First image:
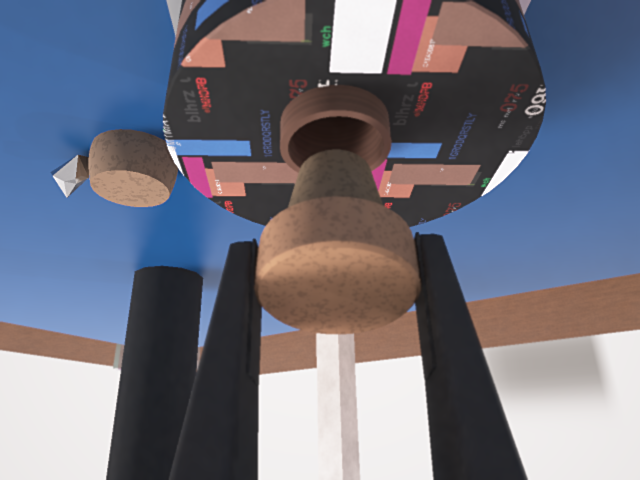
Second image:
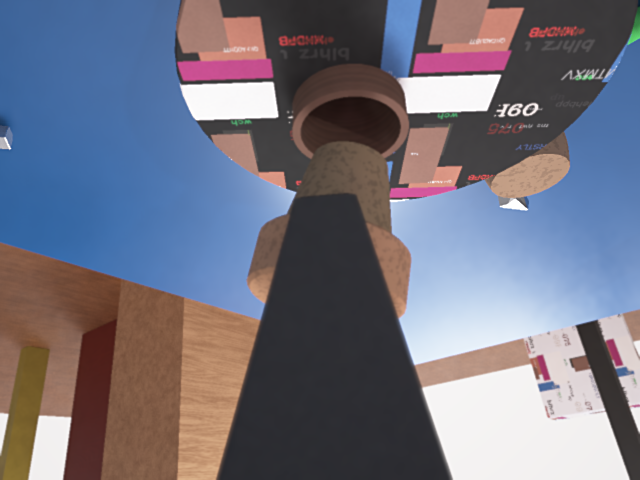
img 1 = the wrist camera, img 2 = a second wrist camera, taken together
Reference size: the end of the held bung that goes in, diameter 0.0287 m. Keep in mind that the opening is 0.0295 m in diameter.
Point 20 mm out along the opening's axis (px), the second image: (354, 189)
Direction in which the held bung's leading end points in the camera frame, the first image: [0.01, -0.77, 0.63]
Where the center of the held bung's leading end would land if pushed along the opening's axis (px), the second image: (348, 134)
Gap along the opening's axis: 11.3 mm
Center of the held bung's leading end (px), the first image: (335, 178)
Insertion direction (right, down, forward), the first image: [-0.02, -0.88, 0.47]
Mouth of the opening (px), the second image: (350, 132)
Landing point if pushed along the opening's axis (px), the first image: (333, 147)
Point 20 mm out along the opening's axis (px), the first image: (338, 204)
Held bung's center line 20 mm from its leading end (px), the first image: (336, 229)
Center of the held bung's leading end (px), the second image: (349, 165)
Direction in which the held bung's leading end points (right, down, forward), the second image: [0.18, -0.89, 0.42]

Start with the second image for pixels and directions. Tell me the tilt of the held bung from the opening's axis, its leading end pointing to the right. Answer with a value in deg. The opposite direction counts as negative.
12

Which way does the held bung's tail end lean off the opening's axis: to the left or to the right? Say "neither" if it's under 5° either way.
Left
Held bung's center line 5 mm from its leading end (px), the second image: (347, 180)
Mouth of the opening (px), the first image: (335, 149)
